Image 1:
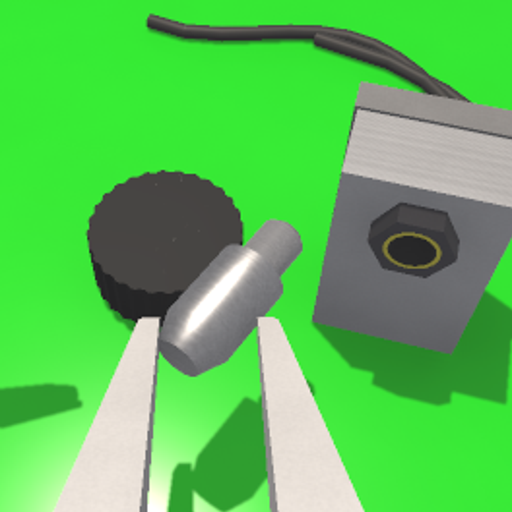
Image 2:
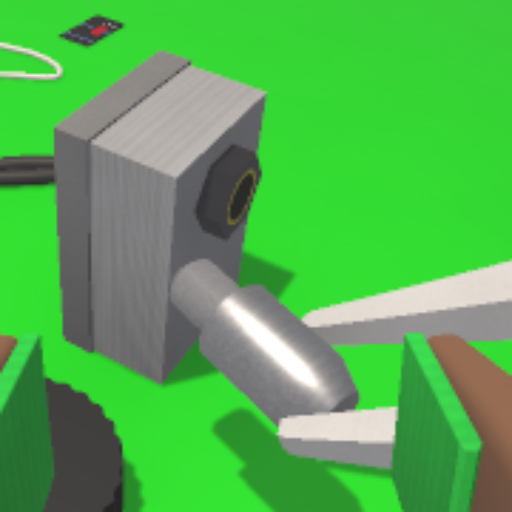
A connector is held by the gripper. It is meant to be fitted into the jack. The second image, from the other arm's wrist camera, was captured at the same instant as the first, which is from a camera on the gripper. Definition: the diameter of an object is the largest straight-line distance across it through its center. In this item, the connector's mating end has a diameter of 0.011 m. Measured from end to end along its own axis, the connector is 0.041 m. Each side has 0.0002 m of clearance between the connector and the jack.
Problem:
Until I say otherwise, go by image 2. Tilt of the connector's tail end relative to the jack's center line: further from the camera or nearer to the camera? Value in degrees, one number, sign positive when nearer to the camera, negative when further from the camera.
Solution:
+15
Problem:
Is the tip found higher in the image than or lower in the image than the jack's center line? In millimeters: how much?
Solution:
19.7 mm lower
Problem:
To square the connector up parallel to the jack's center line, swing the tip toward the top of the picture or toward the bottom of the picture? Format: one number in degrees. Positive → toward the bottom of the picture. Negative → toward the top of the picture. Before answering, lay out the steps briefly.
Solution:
Tip at (186, 277)
30 mm back along its center line: (292, 375)
If it were straight, that would be at (326, 340)
The difference has a component of 42.5 px toward the bottom of the picture
At about 5.48 px/mm, that's 42.5 / 5.48 = 7.8 mm
Its tail end leans asin(7.8 / 30) = 15° that way, so its tip points toward the top of the picture
Answer: +15
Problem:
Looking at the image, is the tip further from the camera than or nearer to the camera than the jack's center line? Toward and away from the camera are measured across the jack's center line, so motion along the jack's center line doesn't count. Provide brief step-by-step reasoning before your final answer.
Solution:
Image 2: tip at (186, 277), jack at (241, 197)
Image 1: tip at (287, 233), jack at (411, 251)
Let g be the gap along the axis, d the offset away from image 2's camera, and s the offset downward in image 2
s ≈ 19.7 mm
In image 2 it looks -3.9 mm out along the axis: 0.95 g + 0.3 d - 0.02 s = -3.9
In image 1 it looks -28.8 mm across the axis (right is positive): 0.65 d - 0.76 s = -28.8
Solving: g = 3.0 mm, d = -21.3 mm
Answer: nearer
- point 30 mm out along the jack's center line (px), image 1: (392, 360)
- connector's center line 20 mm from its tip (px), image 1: (237, 290)
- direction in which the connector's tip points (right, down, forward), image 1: [0.59, -0.67, 0.45]
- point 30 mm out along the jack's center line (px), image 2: (366, 248)
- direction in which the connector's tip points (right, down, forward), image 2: [-0.64, -0.55, 0.53]
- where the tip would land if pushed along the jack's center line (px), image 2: (173, 271)
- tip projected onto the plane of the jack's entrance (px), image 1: (289, 223)
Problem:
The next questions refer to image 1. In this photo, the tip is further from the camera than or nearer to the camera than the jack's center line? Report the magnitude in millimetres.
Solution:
0.5 mm nearer
